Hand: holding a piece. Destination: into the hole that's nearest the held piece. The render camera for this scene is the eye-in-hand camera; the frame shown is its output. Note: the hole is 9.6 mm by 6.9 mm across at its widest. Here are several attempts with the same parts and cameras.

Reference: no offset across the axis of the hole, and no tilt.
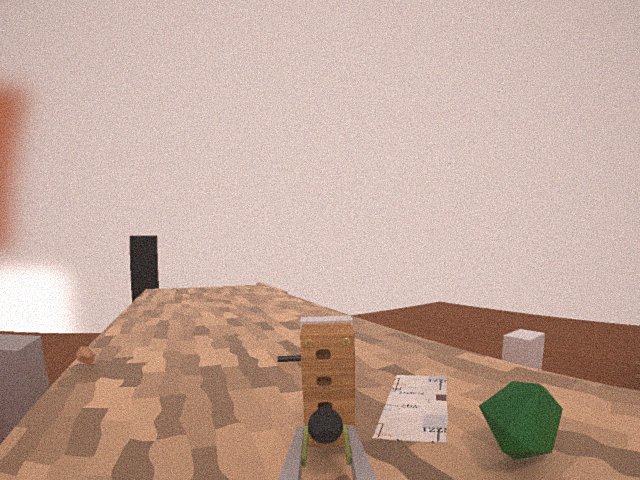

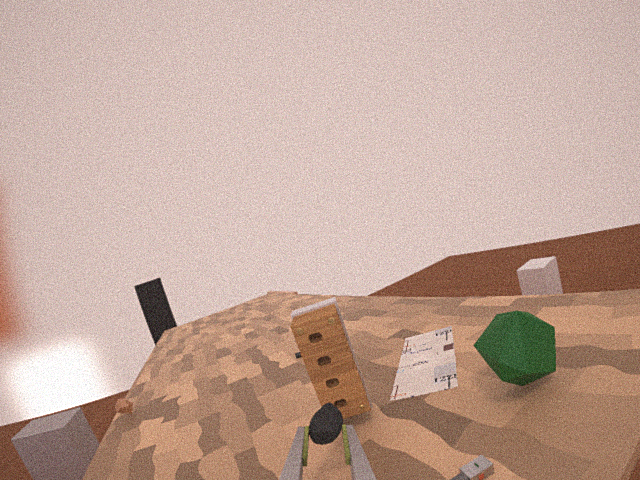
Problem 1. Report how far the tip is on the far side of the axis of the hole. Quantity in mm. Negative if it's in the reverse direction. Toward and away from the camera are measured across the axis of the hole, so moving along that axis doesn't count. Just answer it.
3.1
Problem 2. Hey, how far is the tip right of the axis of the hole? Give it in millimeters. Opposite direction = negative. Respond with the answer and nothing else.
-3.6
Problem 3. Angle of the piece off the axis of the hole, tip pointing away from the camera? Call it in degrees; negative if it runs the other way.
-3.1
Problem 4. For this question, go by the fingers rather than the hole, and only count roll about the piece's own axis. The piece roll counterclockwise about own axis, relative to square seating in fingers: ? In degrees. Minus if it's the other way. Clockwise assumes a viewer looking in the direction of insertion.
18.8
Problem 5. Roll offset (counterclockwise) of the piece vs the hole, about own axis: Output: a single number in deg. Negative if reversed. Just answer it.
1.3
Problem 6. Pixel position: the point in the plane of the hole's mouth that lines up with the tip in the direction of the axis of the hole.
(327, 387)

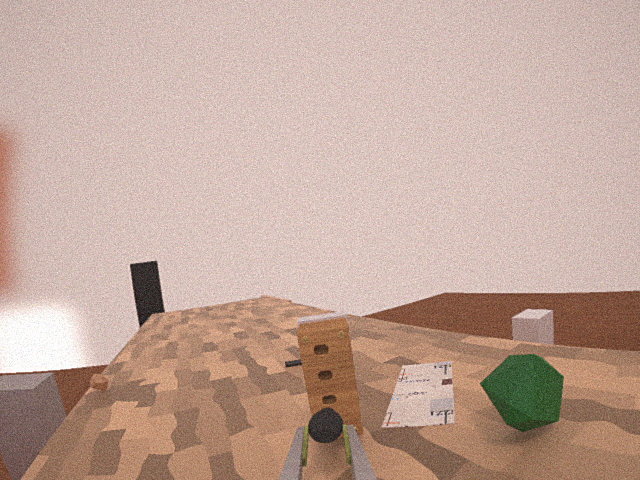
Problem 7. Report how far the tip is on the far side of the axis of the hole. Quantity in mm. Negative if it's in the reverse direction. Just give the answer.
2.3
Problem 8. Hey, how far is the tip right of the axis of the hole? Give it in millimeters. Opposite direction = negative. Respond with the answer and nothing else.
-1.3
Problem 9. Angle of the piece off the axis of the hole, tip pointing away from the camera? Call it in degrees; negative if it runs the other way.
2.1
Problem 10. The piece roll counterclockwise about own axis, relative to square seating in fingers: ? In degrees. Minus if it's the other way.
-0.1
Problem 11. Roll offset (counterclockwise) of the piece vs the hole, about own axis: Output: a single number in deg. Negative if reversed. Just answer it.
-6.9
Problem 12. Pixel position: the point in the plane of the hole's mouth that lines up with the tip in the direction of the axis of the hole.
(327, 403)

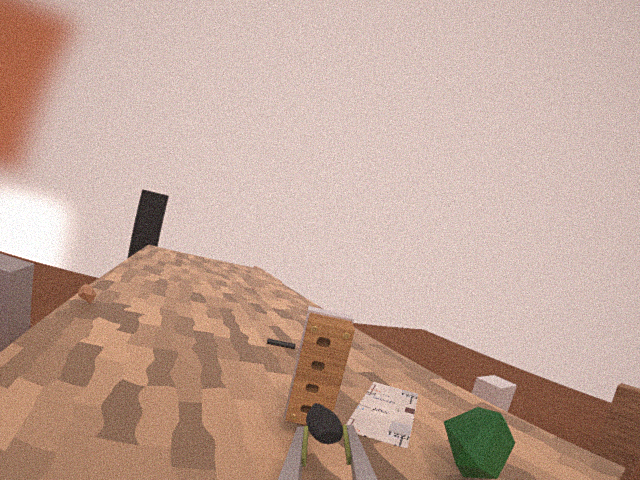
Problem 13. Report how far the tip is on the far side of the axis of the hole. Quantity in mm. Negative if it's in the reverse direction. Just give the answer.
-1.3
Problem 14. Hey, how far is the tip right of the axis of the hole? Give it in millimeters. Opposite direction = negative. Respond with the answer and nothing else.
3.3
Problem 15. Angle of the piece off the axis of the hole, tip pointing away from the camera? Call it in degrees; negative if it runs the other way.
-4.1
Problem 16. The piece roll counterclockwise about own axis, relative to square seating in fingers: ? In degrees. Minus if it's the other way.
-11.4
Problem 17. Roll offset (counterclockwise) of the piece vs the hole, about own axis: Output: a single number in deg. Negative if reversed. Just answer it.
3.5
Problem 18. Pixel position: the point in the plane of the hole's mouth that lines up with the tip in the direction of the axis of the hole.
(316, 387)

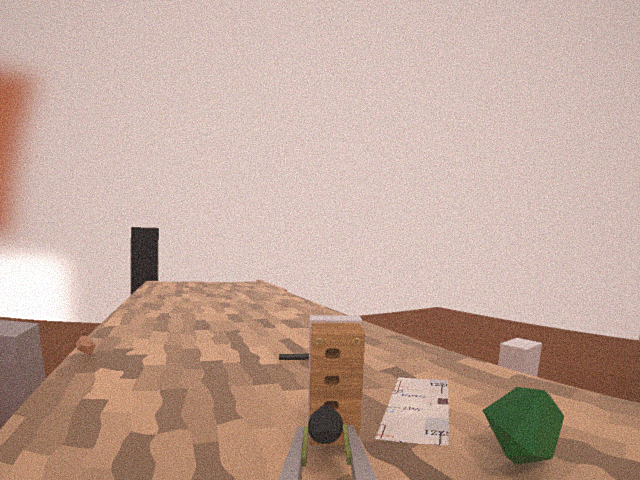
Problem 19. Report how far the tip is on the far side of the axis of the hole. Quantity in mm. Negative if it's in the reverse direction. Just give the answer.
-0.4
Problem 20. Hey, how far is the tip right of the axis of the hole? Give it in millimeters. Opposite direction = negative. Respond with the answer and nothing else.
-3.6
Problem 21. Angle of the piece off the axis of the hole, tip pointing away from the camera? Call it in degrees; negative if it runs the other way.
-1.4
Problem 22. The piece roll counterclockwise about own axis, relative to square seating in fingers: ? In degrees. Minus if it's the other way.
0.0
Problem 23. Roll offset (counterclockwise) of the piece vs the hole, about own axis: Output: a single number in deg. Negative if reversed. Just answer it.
2.6
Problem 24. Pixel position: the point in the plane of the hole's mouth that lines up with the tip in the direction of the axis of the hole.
(326, 405)

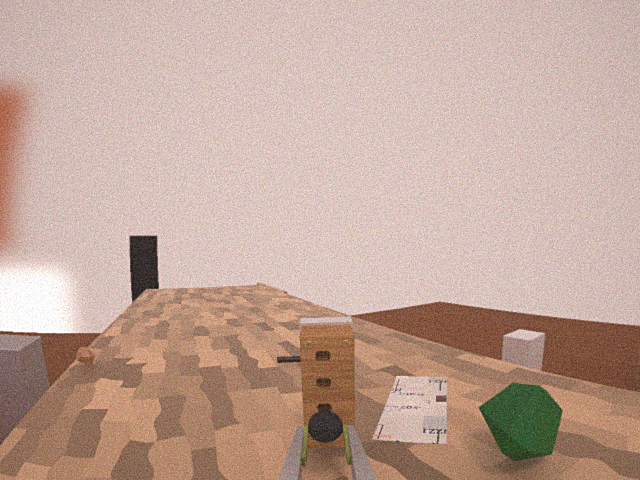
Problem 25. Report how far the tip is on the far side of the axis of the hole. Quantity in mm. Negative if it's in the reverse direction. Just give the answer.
2.0
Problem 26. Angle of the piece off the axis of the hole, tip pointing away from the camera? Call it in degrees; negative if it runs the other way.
5.8
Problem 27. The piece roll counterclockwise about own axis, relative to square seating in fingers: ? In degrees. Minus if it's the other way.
0.0
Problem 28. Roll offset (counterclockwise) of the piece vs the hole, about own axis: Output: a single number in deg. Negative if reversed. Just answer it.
0.0
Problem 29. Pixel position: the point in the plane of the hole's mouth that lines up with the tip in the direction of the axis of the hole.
(324, 411)

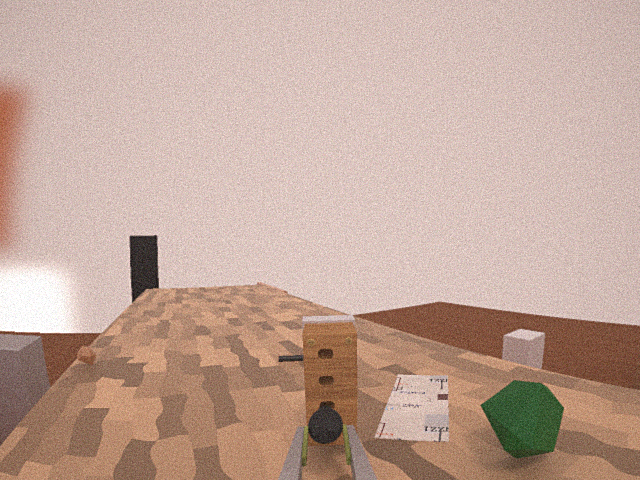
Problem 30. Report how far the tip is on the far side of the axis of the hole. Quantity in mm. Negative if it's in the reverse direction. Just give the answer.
0.3
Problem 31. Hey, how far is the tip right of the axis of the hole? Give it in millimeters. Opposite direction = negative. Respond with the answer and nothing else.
-1.5
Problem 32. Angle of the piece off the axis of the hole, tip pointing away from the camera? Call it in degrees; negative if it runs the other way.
0.0
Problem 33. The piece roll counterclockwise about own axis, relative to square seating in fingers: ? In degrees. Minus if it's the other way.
6.8
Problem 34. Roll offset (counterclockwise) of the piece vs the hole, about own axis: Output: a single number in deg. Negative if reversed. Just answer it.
6.8
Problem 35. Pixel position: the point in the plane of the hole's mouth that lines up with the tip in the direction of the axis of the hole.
(324, 406)

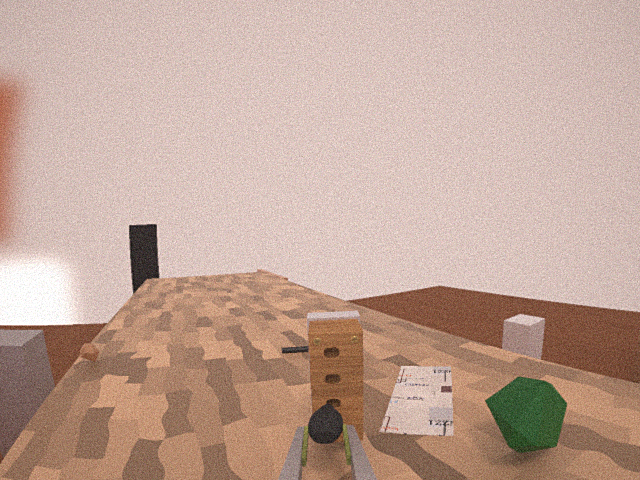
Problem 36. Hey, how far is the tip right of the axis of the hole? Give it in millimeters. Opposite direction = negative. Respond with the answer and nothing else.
-4.0
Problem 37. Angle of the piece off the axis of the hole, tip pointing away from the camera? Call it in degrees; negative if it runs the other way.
0.3
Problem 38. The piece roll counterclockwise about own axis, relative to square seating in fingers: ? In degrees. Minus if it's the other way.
2.1
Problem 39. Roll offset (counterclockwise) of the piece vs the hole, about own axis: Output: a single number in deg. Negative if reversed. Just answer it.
1.4
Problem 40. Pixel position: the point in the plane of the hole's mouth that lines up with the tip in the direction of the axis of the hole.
(327, 404)
